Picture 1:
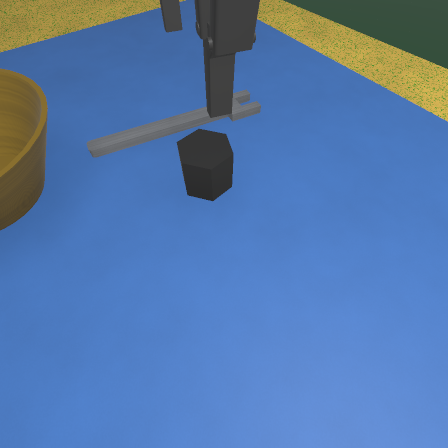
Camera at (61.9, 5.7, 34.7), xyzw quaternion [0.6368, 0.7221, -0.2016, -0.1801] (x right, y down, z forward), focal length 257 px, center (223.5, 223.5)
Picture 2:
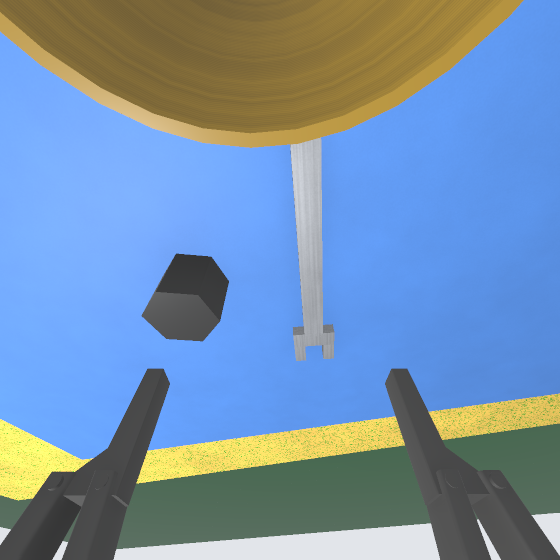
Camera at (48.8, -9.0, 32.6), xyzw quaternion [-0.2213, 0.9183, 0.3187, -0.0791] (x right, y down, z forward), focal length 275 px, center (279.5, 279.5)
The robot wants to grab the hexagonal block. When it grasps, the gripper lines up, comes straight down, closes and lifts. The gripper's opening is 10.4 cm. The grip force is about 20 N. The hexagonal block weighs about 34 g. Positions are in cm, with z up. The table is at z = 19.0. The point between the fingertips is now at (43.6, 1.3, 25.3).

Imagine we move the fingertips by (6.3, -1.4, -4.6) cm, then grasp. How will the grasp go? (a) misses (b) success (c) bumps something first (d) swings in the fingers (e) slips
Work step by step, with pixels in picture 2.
Open fingertips: (77, 249) and (282, 249)
Their height above the table: 1.6 cm
Way in: clear.
Between the pads: nothing. They close 0.7 cm to the side of it.
Answer: a

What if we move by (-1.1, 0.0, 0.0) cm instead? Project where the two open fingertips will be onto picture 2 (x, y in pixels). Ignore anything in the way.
(189, 382) and (405, 382)

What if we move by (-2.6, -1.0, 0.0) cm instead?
(226, 379) and (443, 379)

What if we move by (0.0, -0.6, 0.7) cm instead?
(165, 383) and (402, 383)

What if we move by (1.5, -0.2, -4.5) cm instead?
(167, 298) and (346, 298)

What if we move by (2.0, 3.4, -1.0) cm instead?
(122, 382) and (312, 382)

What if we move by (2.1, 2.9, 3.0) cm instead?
(78, 462) and (325, 461)

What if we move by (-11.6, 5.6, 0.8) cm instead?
(316, 472) and (468, 471)

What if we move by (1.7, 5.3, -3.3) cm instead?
(137, 365) and (297, 365)
